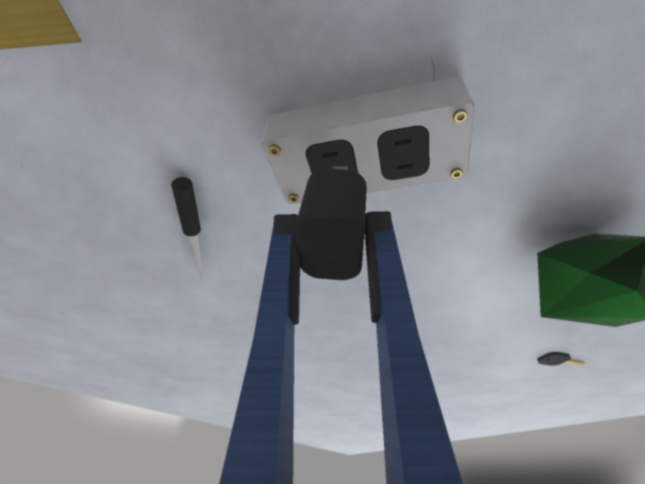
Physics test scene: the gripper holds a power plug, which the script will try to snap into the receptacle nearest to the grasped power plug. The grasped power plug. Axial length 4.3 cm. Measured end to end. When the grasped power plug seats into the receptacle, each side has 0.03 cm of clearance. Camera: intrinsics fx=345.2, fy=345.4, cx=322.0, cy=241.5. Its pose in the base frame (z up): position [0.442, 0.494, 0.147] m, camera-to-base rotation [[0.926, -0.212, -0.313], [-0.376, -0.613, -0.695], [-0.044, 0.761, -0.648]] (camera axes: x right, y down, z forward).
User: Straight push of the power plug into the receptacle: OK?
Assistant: Not yet. Tilt the power plug's back end 4° right and 7° away from the camera, pivoting on its tip. Turn it 11° counterclockwise, as seen from its back end. Move the power plug 3 mm left and 2 mm away from the camera. Then slide it straight in.

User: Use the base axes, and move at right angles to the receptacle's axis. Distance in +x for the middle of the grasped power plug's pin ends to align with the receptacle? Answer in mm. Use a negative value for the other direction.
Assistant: -4

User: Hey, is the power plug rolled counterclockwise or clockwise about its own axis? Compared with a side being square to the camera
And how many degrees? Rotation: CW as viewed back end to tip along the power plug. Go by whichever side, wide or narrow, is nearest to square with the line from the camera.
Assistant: 7° counterclockwise

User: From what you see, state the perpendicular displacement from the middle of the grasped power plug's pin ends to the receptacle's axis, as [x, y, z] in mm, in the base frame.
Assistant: [-3.7, -0.2, 0.0]

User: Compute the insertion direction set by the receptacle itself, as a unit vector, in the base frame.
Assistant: [0.00, 0.00, -1.00]

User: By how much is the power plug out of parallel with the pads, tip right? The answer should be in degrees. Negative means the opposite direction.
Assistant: 7

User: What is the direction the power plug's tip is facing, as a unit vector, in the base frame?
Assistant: [0.02, -0.14, -0.99]

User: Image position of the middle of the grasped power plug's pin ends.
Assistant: (340, 180)

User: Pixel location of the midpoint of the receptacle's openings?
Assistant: (333, 166)

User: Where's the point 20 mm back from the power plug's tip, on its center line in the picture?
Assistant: (336, 209)

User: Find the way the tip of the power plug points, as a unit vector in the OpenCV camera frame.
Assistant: [0.12, -0.67, 0.73]

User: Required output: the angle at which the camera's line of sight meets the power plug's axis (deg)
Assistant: 32

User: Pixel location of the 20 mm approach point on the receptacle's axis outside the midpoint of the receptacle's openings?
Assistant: (331, 196)

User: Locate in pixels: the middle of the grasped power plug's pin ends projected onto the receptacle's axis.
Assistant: (332, 183)

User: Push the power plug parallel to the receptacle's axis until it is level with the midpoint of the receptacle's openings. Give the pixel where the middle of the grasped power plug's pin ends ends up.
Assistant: (340, 164)
